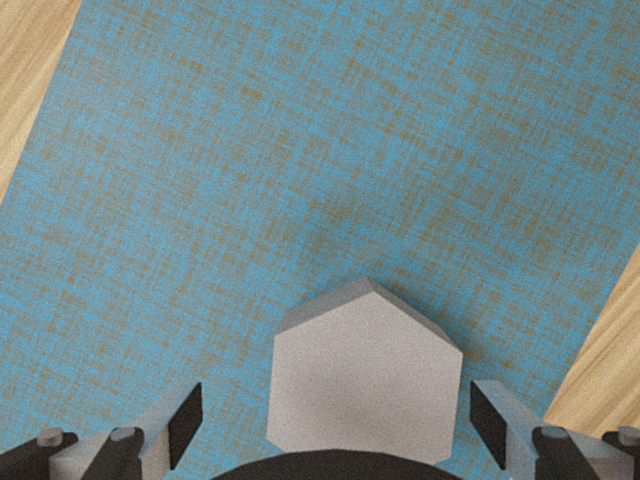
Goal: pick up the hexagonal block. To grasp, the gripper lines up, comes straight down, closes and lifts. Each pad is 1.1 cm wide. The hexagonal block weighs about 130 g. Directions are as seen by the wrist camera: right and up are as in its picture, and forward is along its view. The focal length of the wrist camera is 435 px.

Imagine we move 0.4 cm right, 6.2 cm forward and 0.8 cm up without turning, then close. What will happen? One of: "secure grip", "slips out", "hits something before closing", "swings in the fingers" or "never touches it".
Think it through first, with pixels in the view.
Open fingertips: [251, 328] and [428, 327]
Their height above the table: 1.5 cm
Way in: a finger hits the hexagonal block at [442, 339].
Answer: hits something before closing
